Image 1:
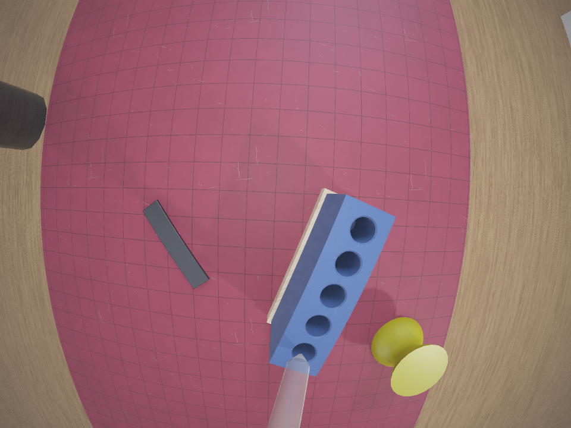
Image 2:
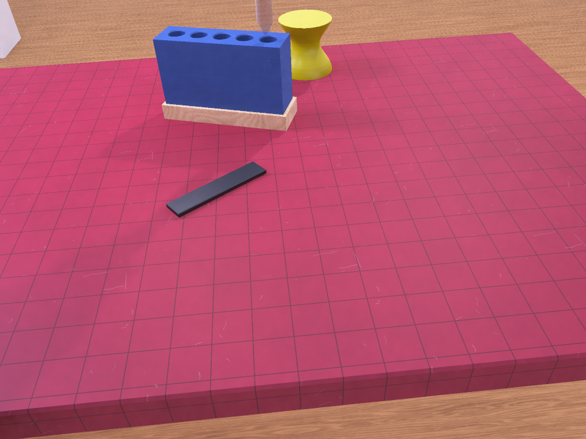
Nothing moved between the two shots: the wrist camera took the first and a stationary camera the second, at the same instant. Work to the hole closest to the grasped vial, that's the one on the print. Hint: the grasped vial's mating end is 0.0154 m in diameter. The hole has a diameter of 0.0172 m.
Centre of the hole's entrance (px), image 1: (303, 353)
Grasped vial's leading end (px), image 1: (300, 355)
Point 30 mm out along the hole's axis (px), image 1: (307, 379)
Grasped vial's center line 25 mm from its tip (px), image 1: (295, 377)
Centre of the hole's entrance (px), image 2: (268, 38)
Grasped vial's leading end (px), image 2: (265, 33)
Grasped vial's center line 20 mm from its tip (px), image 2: (264, 14)
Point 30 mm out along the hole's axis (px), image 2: (266, 7)
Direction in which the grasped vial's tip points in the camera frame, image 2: [0.02, 0.64, 0.77]
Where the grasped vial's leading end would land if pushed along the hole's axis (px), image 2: (266, 40)
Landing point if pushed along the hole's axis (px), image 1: (299, 351)
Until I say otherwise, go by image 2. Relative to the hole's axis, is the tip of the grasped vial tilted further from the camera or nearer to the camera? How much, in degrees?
11° further
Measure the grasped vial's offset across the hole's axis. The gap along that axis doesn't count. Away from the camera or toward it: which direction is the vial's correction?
Away from the camera.
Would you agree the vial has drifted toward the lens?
Yes
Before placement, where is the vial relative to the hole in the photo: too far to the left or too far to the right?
It's too far to the left.
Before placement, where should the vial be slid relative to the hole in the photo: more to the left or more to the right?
It should be slid more to the right.
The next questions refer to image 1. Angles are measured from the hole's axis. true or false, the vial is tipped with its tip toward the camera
false
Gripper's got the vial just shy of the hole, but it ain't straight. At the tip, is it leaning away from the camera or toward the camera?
Away
